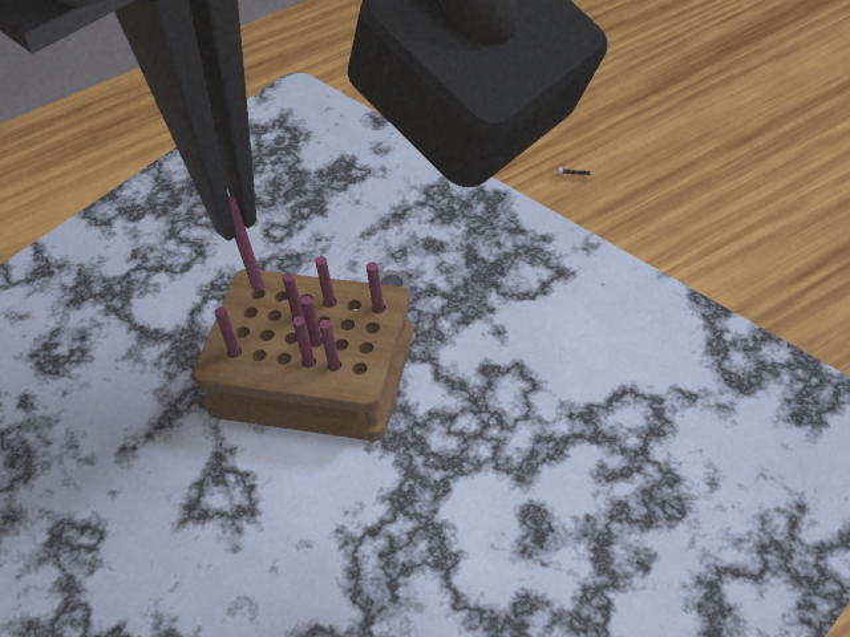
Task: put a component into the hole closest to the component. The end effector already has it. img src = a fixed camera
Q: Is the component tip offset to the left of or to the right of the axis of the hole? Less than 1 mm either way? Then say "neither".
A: left

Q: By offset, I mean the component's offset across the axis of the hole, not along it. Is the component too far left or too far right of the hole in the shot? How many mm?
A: Left, 2 mm

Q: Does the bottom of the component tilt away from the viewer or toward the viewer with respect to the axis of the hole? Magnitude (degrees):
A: 2° away

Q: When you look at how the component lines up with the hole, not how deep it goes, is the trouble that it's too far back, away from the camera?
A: Yes

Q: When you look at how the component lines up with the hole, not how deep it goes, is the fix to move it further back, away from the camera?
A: No

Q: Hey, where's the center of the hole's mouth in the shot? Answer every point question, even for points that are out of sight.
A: [283, 358]

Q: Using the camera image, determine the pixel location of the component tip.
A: [258, 286]

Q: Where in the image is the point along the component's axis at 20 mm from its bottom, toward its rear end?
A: [247, 253]

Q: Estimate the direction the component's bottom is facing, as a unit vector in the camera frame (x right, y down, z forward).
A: [0.08, 0.59, 0.80]

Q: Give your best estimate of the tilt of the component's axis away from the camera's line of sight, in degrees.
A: 41

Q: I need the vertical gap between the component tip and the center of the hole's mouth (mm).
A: 45

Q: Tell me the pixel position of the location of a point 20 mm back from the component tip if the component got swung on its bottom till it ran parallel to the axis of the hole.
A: [248, 251]

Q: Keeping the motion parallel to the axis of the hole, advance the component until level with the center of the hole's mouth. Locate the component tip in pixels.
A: [278, 356]
